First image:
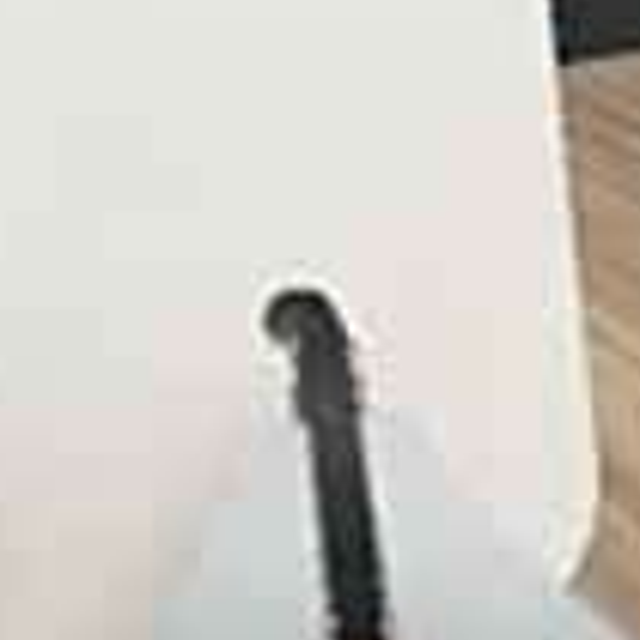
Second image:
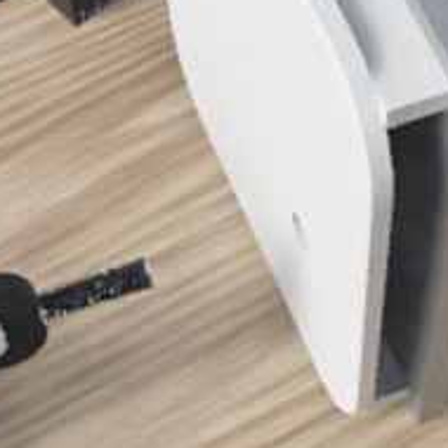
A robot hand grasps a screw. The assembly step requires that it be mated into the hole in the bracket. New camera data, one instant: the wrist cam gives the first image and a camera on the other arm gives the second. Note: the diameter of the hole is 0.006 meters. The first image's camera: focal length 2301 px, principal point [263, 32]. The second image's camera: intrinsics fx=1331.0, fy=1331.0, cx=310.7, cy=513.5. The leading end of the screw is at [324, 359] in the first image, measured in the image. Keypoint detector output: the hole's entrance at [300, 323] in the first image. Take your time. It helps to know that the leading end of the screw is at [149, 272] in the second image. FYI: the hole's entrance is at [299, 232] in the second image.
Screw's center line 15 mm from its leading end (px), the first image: [335, 442]
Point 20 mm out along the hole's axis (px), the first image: [312, 415]
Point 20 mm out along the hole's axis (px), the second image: [168, 277]
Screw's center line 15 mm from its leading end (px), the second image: [44, 307]
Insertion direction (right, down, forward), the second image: [0.93, -0.35, 0.14]
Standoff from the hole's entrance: 22.8 mm
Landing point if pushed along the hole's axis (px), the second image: [303, 219]
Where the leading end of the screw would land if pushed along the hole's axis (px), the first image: [309, 260]
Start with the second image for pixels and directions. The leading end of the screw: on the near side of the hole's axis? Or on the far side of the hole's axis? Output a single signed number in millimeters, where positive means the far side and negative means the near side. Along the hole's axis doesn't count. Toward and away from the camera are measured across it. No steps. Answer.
-4.8
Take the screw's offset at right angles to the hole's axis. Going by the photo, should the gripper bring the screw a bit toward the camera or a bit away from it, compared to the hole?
A bit away from the camera, 4.8 mm.
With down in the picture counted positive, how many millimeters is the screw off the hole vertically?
-1.5 mm
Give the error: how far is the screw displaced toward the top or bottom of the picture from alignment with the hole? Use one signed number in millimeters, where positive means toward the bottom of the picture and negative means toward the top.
-1.5 mm
